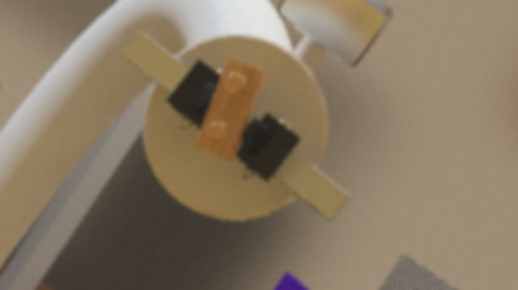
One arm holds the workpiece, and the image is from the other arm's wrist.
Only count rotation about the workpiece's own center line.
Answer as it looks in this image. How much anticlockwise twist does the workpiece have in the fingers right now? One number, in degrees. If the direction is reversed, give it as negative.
17
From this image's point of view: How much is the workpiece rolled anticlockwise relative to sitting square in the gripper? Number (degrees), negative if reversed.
17
